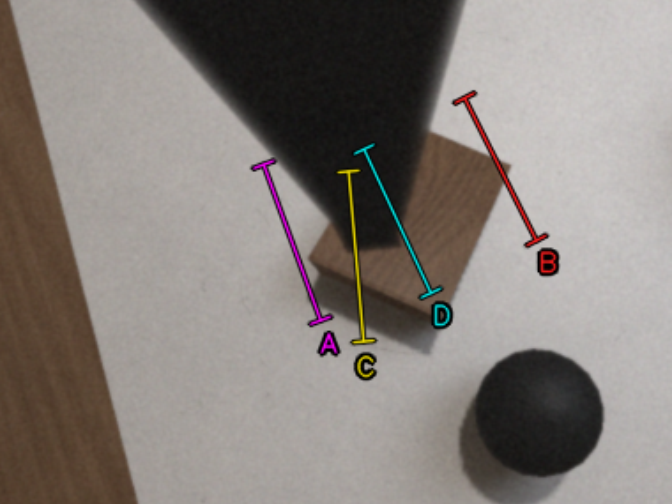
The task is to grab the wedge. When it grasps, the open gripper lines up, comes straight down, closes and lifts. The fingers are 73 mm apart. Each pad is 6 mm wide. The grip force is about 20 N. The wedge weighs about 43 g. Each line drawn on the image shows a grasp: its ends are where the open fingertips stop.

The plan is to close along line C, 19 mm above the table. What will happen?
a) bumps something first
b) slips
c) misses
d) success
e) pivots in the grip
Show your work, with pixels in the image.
Open fingertips: (348, 171) and (363, 341)
Way in: clear.
The fingers overlap it by 7 mm from their tips.
They meet a corner or a slope.
That's too steep for friction to hold.
Answer: b
